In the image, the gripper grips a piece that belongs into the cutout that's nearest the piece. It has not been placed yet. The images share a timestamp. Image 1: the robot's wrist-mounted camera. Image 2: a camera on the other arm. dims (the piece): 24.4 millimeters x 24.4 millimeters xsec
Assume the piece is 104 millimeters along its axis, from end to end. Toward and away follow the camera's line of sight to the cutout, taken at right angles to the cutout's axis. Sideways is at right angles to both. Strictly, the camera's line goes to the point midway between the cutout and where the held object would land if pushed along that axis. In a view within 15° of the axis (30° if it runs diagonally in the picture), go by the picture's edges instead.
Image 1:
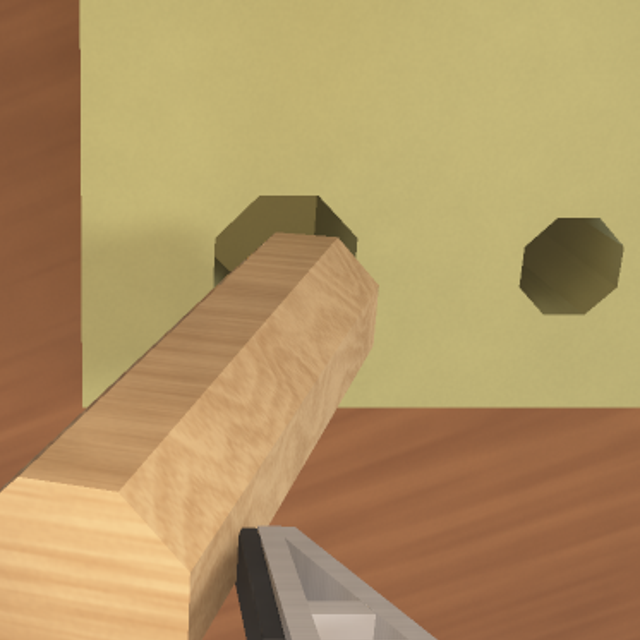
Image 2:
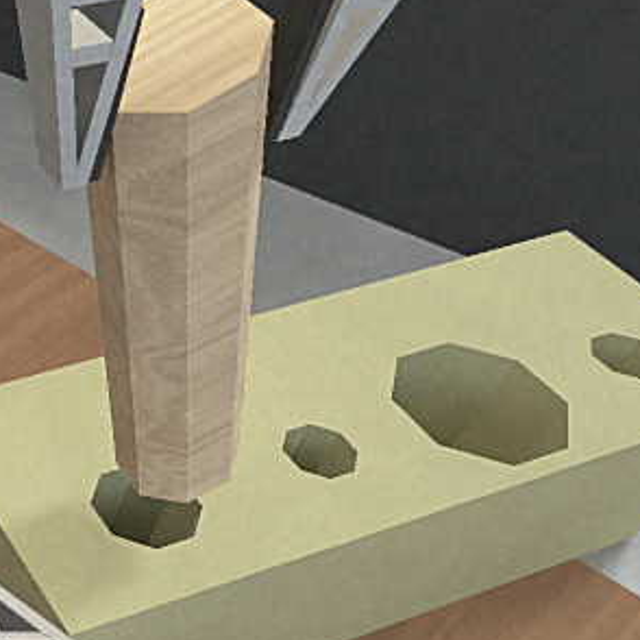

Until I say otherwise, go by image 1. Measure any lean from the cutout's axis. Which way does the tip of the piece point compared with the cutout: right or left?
Right
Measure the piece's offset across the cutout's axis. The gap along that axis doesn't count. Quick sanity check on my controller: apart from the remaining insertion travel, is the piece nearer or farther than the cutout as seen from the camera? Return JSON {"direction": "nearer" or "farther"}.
{"direction": "farther"}
